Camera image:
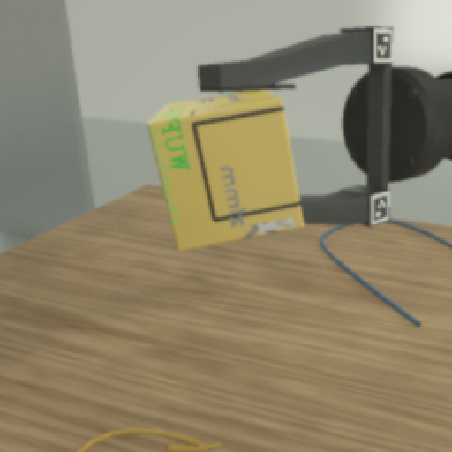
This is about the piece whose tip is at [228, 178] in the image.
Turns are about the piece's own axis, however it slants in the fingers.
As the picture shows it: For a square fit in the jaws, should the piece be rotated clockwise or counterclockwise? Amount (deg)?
9° clockwise
